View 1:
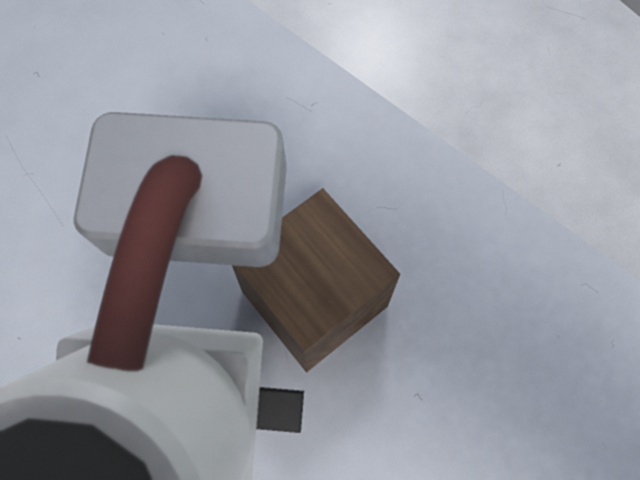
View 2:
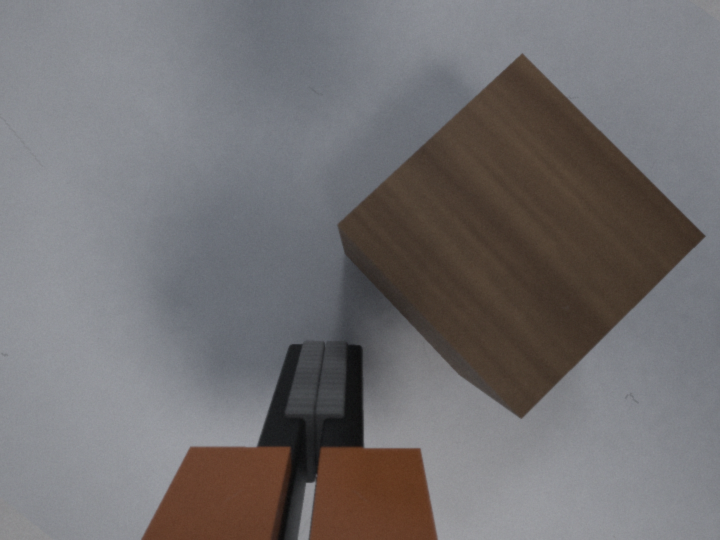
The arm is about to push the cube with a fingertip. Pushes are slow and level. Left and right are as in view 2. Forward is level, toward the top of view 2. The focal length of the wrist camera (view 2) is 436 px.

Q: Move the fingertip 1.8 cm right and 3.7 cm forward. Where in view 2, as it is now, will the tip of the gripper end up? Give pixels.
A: [379, 255]

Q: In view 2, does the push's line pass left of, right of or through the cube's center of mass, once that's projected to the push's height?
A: Left of it

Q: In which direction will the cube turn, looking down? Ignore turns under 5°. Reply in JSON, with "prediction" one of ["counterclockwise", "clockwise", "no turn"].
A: {"prediction": "clockwise"}
